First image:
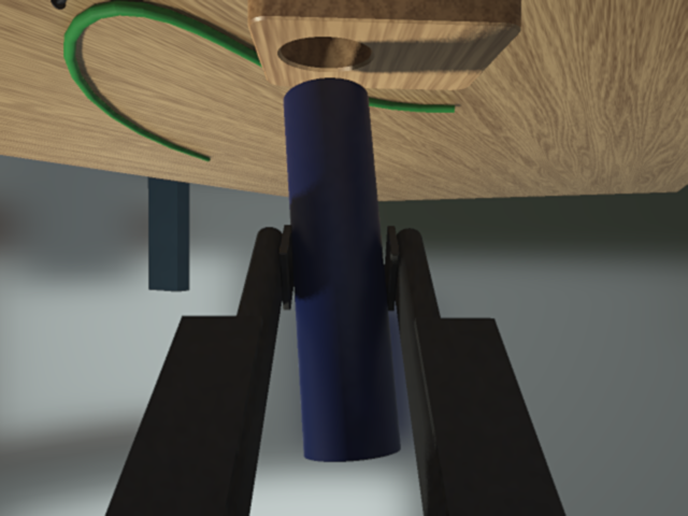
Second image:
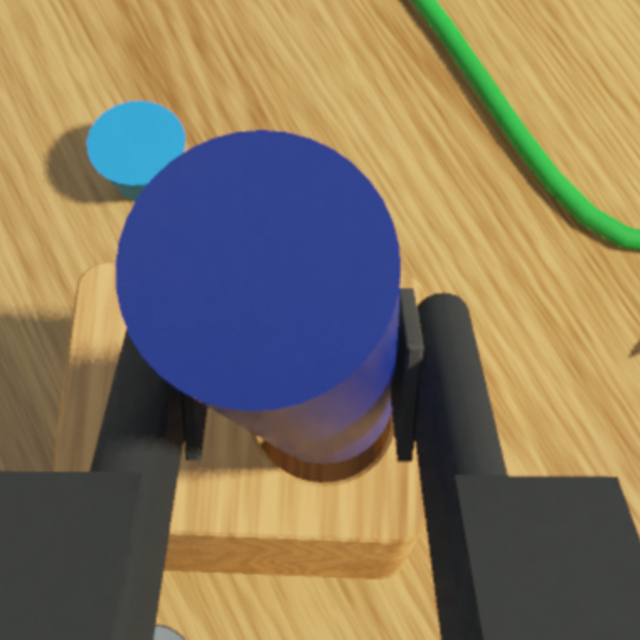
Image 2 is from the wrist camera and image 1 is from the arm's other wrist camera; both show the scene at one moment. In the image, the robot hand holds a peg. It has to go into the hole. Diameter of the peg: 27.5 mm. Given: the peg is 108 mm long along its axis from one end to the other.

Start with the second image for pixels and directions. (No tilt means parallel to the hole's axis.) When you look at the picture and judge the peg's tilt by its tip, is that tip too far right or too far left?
The tip is too far right.

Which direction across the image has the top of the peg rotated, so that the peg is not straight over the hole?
Left

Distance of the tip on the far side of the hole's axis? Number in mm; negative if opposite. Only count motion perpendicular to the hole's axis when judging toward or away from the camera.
-0.5

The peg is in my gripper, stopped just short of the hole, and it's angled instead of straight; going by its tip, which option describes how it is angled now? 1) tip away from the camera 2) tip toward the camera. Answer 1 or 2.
1

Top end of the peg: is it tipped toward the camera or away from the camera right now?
toward
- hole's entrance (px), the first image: (326, 56)
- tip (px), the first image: (325, 100)
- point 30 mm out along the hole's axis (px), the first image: (325, 149)
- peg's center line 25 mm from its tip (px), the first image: (331, 174)
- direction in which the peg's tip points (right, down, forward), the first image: [-0.08, -0.98, 0.19]
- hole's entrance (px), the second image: (322, 414)
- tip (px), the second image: (323, 394)
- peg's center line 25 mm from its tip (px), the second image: (315, 377)
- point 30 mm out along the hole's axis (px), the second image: (326, 363)
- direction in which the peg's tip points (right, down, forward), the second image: [0.07, 0.15, 0.99]
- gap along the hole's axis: 14.3 mm
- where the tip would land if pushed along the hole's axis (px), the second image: (322, 416)
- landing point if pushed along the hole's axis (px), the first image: (326, 55)
